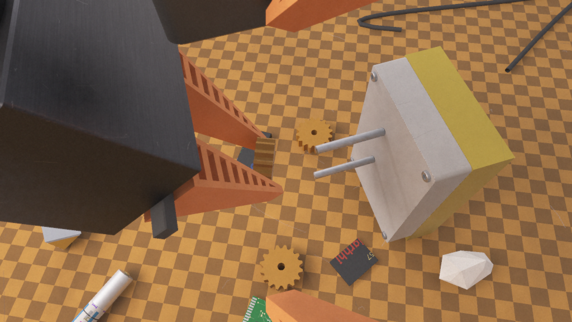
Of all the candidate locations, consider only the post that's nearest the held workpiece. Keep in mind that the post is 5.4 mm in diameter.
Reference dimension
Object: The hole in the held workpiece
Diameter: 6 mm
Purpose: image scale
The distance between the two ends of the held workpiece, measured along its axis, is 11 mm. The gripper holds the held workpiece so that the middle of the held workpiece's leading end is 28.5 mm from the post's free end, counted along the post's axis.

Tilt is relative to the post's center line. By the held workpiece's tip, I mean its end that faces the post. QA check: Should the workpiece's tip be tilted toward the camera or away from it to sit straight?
The tip should be tilted 5° away from the camera.

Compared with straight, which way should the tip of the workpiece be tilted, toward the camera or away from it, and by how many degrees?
Away from the camera, 5°

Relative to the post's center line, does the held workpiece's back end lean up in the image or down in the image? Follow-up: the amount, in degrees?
Up, 21°

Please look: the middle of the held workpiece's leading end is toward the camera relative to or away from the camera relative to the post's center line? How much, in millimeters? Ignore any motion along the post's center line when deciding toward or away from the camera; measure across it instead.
Unclear from this view: somewhere between 8.0 mm toward and 7.0 mm away. A closer look or another angle would help.

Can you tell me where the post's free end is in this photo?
(315, 150)

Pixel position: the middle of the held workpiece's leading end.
(273, 166)

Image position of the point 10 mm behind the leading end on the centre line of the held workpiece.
(256, 165)

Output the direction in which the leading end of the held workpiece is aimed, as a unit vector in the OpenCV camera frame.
[1.00, 0.09, 0.01]

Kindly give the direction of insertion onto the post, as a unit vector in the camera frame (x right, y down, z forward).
[0.96, -0.27, 0.09]

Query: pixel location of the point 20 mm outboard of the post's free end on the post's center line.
(285, 158)

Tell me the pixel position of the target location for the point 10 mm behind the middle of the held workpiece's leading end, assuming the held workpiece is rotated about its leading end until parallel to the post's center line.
(257, 170)

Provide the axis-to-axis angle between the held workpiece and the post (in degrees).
21°
